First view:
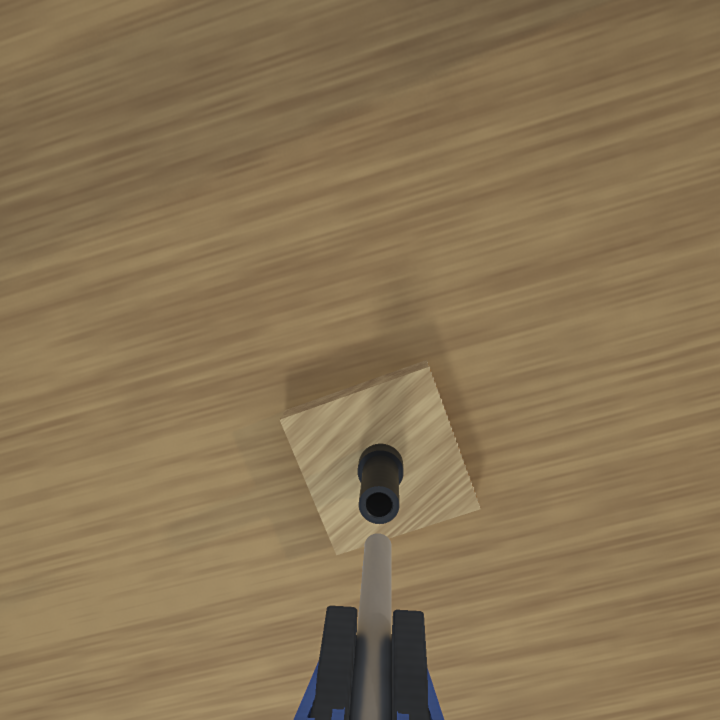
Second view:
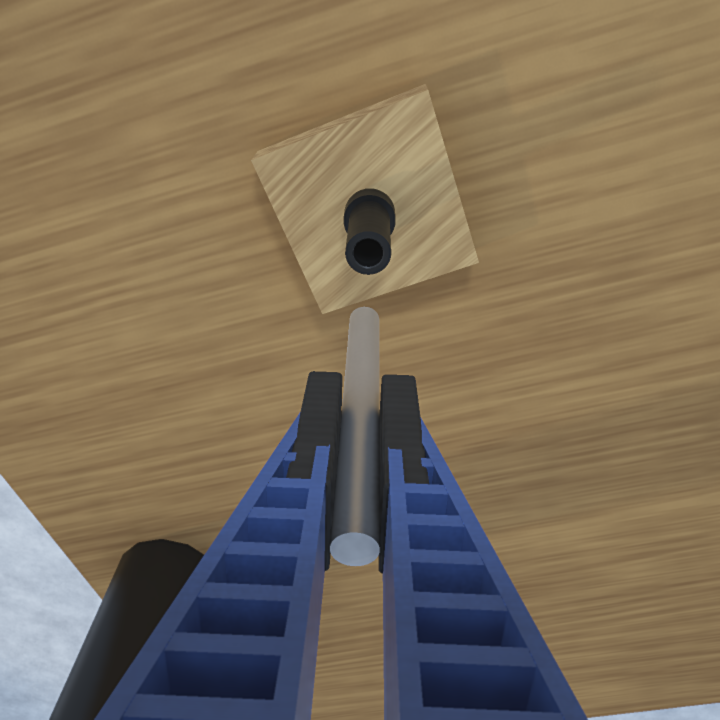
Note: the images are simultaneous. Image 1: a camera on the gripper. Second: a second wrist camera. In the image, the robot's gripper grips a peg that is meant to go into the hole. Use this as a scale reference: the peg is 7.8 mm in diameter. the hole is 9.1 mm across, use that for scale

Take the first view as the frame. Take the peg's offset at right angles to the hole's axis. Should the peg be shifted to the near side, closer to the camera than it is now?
No
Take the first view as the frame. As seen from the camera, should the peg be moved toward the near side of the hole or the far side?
far
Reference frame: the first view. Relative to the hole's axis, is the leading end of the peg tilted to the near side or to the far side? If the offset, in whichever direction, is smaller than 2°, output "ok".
ok
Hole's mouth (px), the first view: [378, 505]
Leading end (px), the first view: [378, 545]
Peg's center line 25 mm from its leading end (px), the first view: [375, 597]
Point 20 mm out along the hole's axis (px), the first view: [377, 533]
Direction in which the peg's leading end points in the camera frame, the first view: [0.05, -0.21, 0.98]
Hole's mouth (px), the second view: [368, 253]
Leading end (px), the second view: [364, 320]
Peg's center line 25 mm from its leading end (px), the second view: [362, 373]
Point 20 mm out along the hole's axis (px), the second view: [367, 281]
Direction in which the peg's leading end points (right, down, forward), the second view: [0.03, -0.53, 0.84]
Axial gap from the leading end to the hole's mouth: 35 mm
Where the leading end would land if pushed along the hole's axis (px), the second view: [366, 266]
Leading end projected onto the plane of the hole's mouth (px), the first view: [380, 494]
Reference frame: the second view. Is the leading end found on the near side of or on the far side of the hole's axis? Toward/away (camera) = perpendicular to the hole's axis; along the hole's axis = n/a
Far side
